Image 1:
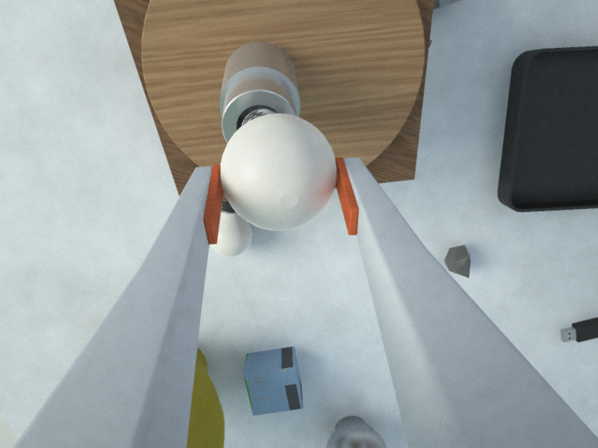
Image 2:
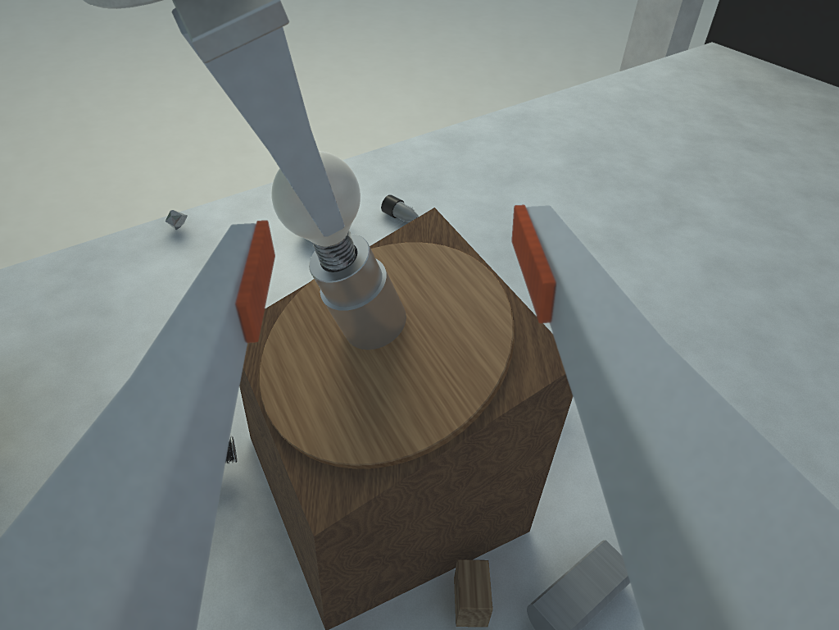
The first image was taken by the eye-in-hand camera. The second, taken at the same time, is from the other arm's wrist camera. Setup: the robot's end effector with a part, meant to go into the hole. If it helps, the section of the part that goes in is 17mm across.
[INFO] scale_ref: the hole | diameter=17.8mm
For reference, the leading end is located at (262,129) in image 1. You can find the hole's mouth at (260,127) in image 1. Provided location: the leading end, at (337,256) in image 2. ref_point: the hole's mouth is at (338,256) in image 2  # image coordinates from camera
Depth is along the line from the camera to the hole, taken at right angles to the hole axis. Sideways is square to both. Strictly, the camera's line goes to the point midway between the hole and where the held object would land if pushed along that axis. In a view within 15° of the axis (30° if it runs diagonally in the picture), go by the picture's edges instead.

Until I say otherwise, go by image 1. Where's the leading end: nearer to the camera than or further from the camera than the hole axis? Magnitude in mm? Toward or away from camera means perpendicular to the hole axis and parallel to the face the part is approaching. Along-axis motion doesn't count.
further, 0.1 mm
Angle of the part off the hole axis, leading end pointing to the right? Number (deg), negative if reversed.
-7
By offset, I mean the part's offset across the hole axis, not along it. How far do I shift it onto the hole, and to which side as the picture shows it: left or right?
1.0 mm to the left
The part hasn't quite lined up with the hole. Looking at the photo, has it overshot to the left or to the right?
It has overshot to the right.
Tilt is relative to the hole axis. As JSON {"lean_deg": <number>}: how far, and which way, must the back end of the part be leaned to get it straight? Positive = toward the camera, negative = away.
{"lean_deg": -7}
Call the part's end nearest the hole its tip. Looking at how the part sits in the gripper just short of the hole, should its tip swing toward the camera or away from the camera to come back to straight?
Its tip should swing 7° toward the camera.
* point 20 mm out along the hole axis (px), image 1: (260,154)
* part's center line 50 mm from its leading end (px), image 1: (285,192)
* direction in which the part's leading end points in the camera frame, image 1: [-0.19, -0.54, 0.82]
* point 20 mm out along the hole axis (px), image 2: (321,225)
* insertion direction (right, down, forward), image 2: [0.27, 0.59, 0.76]
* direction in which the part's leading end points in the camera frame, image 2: [0.12, 0.55, 0.82]
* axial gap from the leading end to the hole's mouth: 1.5 mm
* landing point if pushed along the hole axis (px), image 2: (339,258)
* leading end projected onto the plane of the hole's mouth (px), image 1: (262,127)
